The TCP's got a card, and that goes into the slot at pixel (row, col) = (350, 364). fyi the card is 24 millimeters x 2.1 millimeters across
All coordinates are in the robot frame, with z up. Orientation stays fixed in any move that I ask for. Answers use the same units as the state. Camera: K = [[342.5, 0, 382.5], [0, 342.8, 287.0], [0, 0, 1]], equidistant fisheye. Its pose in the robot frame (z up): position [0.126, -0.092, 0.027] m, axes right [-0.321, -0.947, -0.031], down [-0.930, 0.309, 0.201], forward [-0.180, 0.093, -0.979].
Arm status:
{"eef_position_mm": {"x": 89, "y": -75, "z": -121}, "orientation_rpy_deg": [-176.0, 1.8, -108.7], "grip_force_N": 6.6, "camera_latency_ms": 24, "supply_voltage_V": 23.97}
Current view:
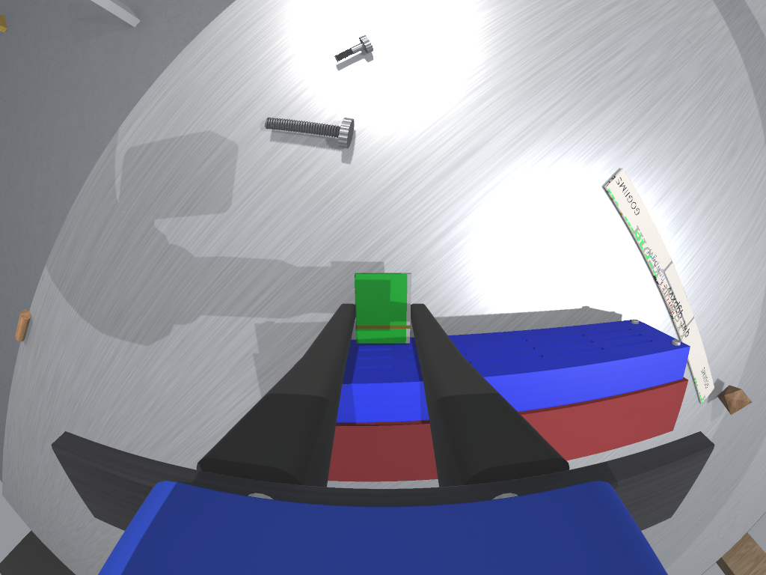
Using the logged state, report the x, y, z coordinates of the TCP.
{"x": 89, "y": -75, "z": -121}

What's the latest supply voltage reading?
23.97 V

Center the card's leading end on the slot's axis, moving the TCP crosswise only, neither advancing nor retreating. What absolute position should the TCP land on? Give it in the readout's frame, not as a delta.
{"x": 91, "y": -67, "z": -117}
